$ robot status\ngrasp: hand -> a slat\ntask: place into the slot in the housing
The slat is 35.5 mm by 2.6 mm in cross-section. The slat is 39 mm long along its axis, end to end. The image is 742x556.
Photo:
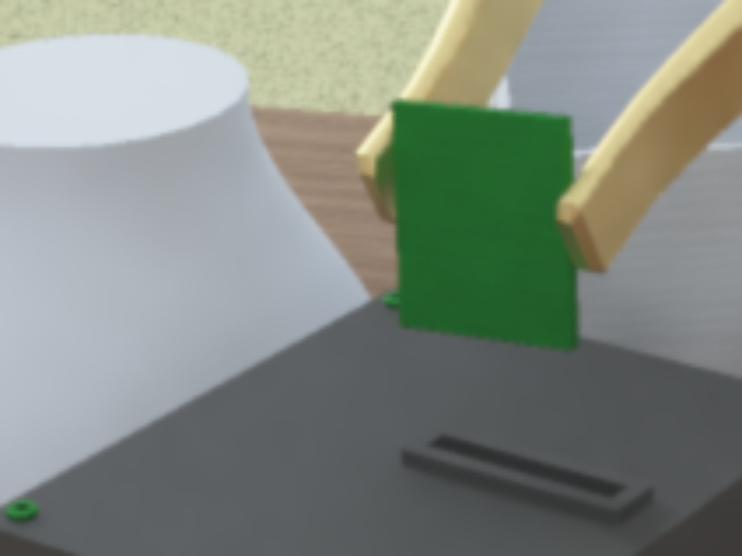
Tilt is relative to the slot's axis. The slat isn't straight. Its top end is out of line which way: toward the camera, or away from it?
away

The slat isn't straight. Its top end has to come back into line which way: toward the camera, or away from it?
toward

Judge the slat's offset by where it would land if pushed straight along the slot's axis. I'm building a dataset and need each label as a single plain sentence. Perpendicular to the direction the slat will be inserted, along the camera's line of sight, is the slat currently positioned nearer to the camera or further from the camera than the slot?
It is positioned further from the camera.

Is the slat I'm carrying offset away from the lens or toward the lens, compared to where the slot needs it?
It's offset away from the lens.

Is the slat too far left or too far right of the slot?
left

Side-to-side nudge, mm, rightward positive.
5.6 mm

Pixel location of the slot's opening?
(525, 465)

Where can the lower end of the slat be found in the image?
(488, 337)

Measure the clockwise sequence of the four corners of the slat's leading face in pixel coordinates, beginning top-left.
(399, 327), (408, 323), (579, 348), (570, 351)

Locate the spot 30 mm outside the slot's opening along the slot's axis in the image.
(521, 299)

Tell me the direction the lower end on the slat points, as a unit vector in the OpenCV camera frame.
[0.02, 0.99, 0.13]

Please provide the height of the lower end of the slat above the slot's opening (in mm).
18.1

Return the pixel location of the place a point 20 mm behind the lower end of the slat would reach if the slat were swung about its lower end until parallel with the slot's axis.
(485, 226)

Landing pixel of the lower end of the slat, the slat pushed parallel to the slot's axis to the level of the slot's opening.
(491, 436)
